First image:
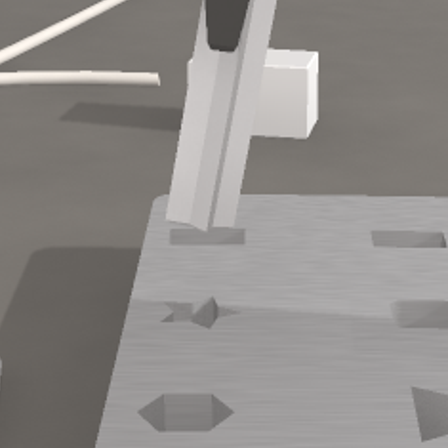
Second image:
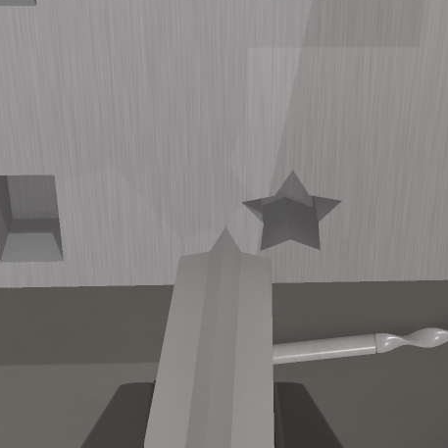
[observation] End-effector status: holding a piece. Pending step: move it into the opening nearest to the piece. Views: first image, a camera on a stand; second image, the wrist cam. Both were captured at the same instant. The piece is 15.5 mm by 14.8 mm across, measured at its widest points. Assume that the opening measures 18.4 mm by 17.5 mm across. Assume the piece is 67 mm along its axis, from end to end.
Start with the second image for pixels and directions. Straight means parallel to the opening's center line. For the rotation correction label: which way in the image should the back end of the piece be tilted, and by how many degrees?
Right, 2°

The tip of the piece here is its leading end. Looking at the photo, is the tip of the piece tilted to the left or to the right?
To the right.

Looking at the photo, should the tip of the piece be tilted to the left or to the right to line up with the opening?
To the left.

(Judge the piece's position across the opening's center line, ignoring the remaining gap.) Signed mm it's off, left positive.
12.4 mm

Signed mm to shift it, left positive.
-12.4 mm

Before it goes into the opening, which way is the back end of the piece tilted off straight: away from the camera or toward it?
The back end is tilted 11° toward the camera.
